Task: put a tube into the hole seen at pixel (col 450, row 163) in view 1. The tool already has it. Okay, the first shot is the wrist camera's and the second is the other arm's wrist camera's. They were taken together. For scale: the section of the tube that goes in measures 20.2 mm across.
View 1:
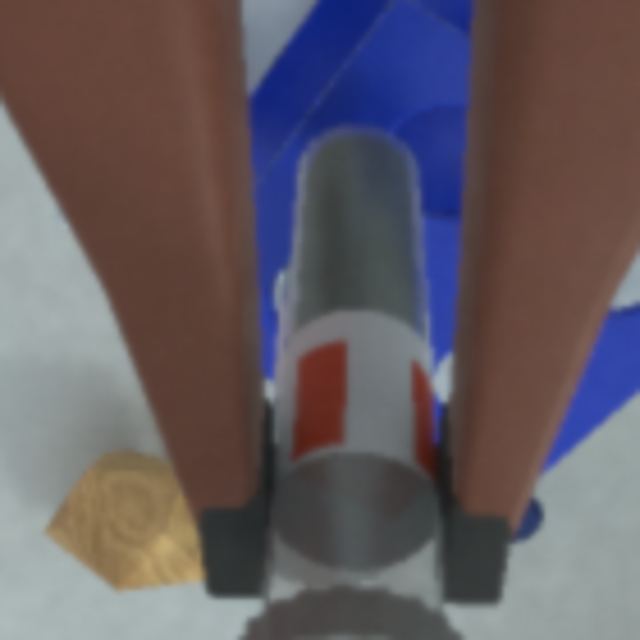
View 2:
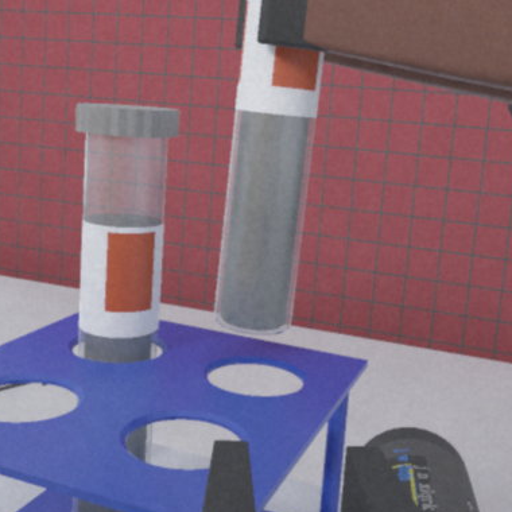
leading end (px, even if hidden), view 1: (358, 173)
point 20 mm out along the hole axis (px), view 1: (458, 225)
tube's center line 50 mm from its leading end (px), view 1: (357, 347)
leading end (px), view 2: (251, 324)
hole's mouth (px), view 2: (255, 374)
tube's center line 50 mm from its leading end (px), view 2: (273, 133)
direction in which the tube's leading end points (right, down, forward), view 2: [-0.11, 0.98, 0.14]
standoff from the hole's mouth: 0.7 cm
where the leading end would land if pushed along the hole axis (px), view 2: (249, 351)
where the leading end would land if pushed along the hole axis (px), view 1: (358, 151)
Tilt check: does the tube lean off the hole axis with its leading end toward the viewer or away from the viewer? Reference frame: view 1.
away
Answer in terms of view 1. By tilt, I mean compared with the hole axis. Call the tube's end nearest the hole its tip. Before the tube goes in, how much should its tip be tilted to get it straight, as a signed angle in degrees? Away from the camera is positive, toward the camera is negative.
-2°
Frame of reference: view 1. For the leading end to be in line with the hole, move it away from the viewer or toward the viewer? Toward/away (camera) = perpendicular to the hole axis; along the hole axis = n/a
away
